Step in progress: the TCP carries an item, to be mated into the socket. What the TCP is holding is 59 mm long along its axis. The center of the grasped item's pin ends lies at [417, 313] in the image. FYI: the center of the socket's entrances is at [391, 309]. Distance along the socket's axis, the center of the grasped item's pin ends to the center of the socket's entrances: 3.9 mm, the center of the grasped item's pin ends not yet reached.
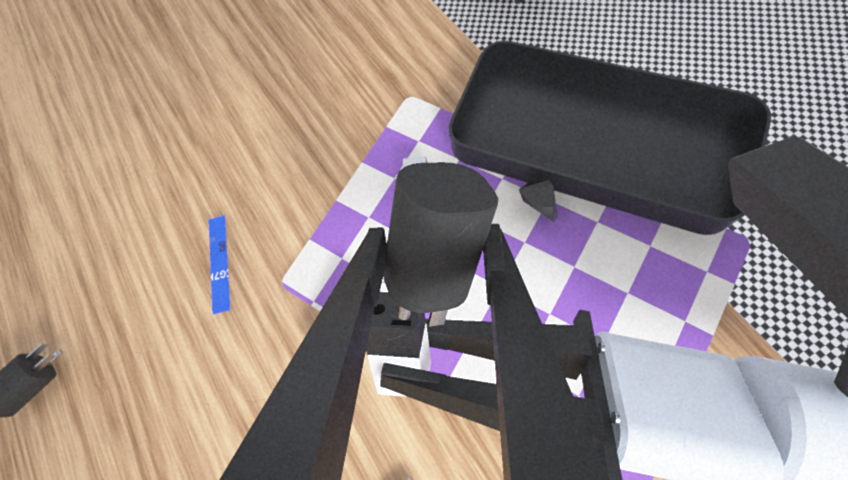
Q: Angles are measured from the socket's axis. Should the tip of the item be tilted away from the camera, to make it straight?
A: No

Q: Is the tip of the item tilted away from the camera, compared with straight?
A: Yes

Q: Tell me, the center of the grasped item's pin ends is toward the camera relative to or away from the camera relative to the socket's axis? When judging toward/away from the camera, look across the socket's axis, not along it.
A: toward

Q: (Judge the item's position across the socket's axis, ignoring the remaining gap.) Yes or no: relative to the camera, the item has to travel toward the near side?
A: No

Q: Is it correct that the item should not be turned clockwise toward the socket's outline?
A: No

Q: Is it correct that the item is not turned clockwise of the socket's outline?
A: Yes

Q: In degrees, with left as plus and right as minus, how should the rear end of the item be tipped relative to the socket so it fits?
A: +14°

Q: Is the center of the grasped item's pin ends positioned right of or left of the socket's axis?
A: right

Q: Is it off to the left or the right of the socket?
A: right
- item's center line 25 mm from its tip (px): [428, 266]
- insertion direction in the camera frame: [0.09, 0.78, 0.62]
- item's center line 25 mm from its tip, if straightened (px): [411, 266]
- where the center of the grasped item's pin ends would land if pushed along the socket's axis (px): [418, 320]
